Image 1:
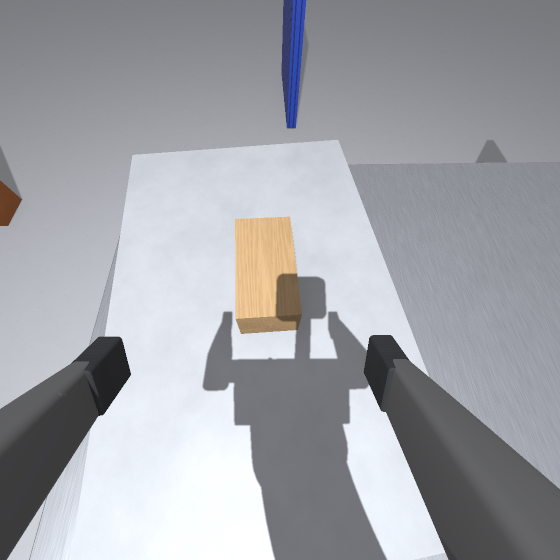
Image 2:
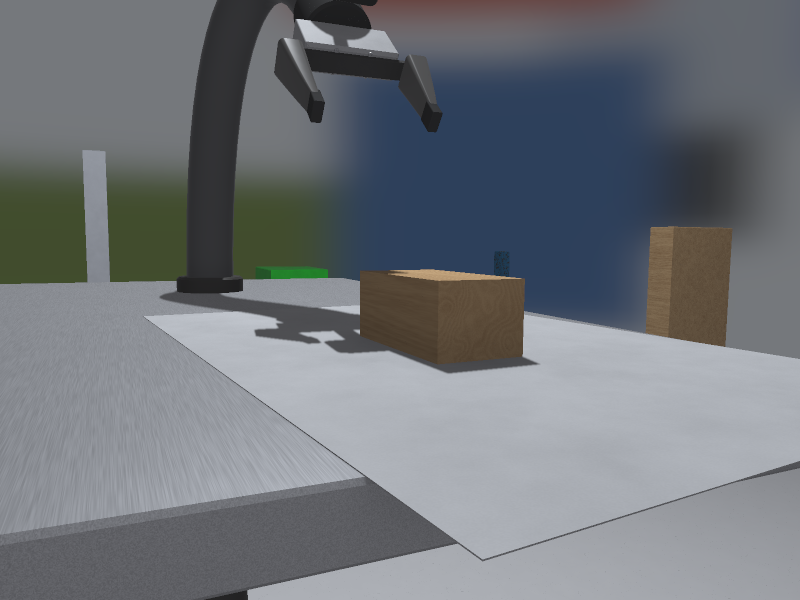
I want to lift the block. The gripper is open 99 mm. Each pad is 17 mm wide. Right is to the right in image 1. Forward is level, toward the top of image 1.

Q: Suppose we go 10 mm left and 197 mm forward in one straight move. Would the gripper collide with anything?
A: No.
